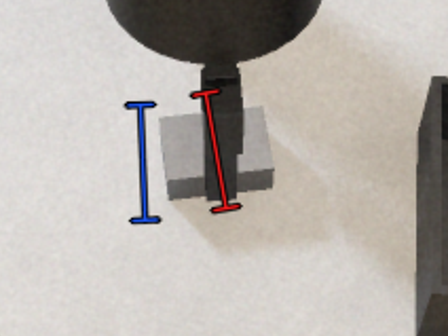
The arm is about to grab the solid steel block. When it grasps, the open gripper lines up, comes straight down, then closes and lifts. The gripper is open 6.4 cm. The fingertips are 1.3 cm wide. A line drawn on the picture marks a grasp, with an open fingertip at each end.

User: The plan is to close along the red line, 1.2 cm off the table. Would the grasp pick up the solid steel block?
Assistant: Yes
